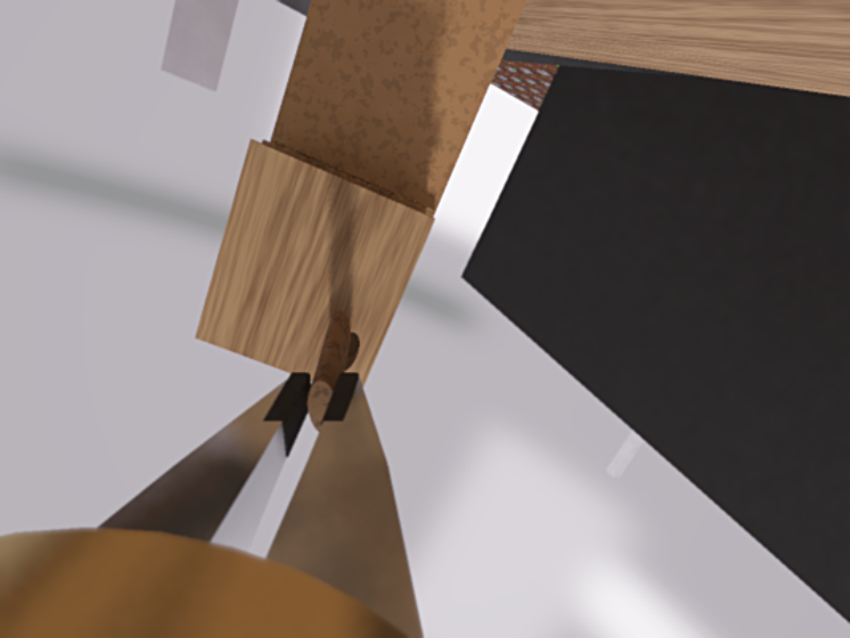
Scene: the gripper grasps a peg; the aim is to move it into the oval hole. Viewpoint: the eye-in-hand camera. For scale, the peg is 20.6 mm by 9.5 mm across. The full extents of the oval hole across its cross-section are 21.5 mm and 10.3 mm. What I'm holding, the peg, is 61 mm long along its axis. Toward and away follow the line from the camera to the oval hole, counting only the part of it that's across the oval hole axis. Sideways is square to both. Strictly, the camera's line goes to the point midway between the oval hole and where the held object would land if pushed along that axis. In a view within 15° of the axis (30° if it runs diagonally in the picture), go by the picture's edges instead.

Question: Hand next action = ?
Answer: Tilt the peg's tail end 5.0 degrees left, pivoting on its tip. Twist it 23.0 degrees clockwise, as seen from its tail end. Shift the peg 6.2 mm right and 8.8 mm away from the camera. Then slide it straight in.
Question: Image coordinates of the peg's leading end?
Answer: (340, 331)
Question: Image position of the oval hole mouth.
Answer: (346, 352)
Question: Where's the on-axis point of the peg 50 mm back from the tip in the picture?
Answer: (326, 390)
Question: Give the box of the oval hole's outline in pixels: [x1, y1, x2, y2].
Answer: [333, 332, 359, 372]
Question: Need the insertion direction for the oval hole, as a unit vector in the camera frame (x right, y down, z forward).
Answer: [0.01, -0.35, 0.94]
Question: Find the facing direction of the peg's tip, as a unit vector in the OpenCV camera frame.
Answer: [-0.07, -0.39, 0.92]
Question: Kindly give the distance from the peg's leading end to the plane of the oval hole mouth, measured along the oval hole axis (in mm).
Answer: 0.7 mm
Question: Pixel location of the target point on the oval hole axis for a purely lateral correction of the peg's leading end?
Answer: (346, 353)
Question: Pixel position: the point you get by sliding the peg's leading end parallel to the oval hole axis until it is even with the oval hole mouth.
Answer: (340, 330)
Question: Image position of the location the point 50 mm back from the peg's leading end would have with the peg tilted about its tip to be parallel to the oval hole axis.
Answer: (315, 384)
